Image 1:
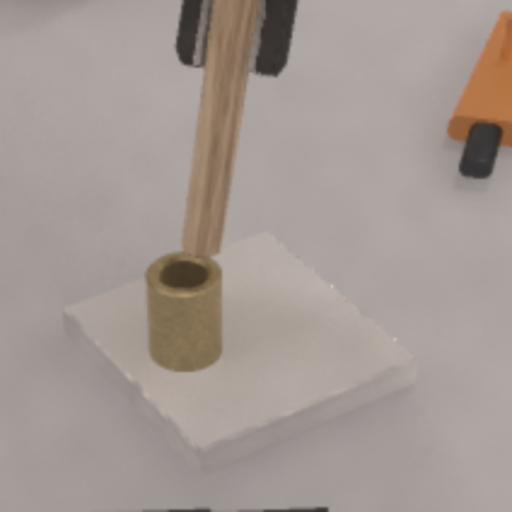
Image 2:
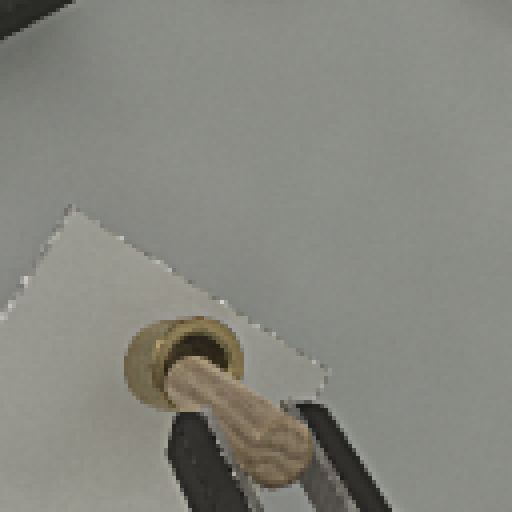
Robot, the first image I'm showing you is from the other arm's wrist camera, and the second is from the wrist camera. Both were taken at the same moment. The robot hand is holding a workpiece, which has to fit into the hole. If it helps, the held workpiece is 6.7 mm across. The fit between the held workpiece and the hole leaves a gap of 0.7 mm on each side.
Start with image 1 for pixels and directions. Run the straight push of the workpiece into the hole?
No. Swing the workpiece's tail end 8° left and 4° to the near side, pivoting on its tip. Move the workpiece 3 mm left and 1 mm to the near side. Then guide it straight in.
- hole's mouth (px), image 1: (183, 272)
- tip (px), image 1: (200, 250)
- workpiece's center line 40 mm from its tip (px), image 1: (235, 7)
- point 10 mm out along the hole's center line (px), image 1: (182, 219)
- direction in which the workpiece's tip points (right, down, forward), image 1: [-0.10, 0.73, 0.68]
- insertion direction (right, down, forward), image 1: [0.05, 0.68, 0.73]
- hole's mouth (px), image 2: (199, 365)
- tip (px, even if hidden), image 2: (190, 381)
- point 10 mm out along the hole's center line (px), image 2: (222, 366)
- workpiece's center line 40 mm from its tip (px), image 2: (269, 445)
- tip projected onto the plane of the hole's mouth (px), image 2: (182, 381)
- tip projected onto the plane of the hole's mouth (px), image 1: (200, 269)
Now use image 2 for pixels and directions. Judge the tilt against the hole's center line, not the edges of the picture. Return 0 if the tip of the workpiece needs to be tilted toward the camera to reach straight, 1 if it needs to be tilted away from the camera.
0
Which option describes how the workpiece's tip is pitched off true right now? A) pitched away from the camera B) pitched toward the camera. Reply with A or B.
A
